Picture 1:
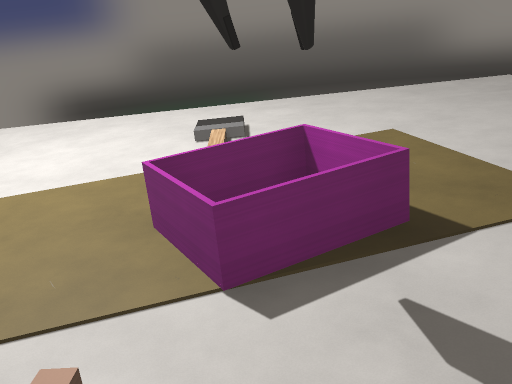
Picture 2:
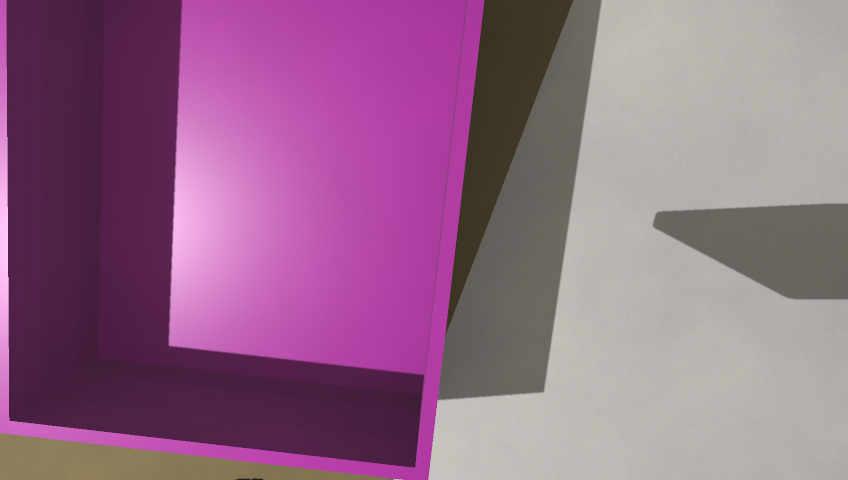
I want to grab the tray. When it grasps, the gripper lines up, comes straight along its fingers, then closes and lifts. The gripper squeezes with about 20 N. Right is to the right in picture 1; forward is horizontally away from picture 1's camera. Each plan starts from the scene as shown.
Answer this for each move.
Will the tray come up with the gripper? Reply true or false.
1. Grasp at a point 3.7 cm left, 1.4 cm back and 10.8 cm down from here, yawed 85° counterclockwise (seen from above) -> false
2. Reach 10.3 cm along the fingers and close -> true
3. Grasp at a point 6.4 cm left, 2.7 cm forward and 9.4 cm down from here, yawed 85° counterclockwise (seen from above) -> true
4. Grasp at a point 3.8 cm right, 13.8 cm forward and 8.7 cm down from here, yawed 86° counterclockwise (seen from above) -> true
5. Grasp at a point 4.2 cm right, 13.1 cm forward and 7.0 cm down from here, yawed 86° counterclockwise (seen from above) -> false
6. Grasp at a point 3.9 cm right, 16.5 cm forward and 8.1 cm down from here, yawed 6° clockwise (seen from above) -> false
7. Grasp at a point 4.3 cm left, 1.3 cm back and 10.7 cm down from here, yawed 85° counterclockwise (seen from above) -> false
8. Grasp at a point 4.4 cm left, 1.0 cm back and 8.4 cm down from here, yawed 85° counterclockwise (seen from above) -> true
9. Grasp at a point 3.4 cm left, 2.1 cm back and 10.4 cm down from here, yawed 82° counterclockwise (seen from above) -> false
